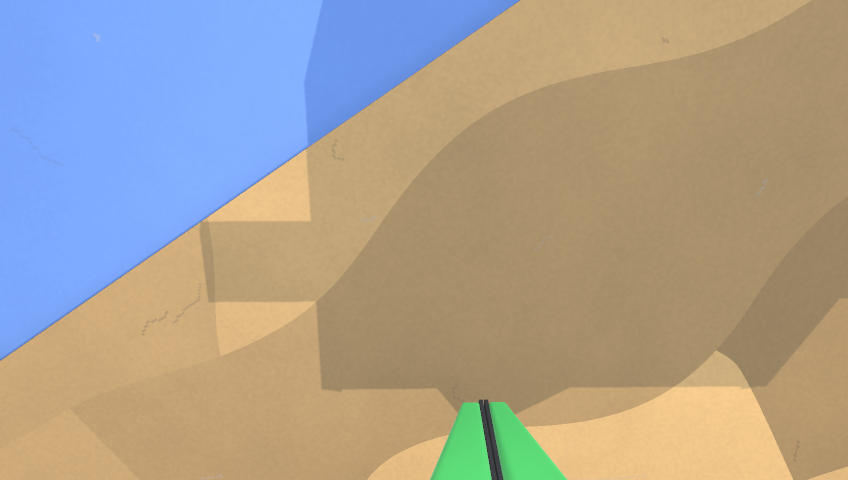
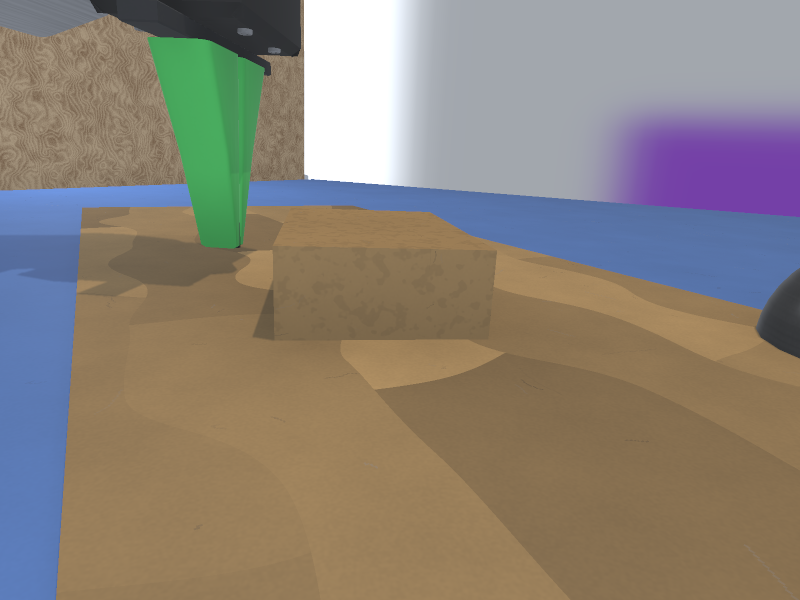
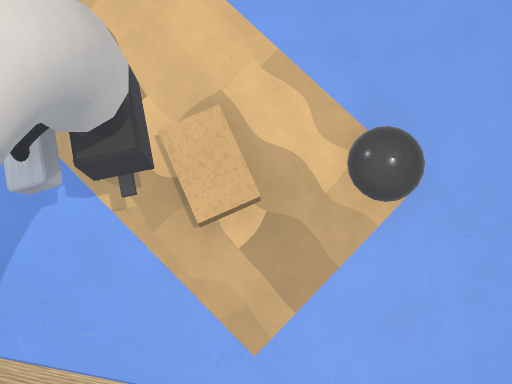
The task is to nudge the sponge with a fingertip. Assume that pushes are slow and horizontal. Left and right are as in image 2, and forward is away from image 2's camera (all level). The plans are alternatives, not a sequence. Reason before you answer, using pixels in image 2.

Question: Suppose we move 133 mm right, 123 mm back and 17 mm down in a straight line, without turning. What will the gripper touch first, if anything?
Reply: Path of the gripper's tip: (222, 246) to (679, 462)
Height above the table: 11 mm to -7 mm
After 30 mm, a finger hits the sponge at (288, 215).
Answer: The sponge

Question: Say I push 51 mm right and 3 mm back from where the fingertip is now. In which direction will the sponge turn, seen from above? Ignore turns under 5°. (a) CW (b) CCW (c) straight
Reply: Center of mass: (370, 260)
Path: (222, 246) to (342, 253)
Looking along the push, its line passes 24 mm left of the center of mass.
Pushing on the left turns it clockwise.
Answer: a

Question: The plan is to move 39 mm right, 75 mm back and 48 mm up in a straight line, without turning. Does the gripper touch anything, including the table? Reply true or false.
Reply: Path of the gripper's tip: (222, 246) to (269, 118)
Height above the table: 11 mm to 59 mm
Nothing is in the way.
Answer: false

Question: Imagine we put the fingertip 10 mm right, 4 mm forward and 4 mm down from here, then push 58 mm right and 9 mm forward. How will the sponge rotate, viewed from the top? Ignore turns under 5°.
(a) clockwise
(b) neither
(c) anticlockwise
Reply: Center of mass: (370, 260)
Path: (248, 255) to (383, 258)
Looking along the push, its line passes 40 mm left of the center of mass.
Pushing on the left turns it clockwise.
Answer: a

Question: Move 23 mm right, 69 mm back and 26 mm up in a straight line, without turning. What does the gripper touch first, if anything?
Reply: Path of the gripper's tip: (222, 246) to (220, 202)
Height above the table: 11 mm to 36 mm
Nothing is in the way.
Answer: Nothing
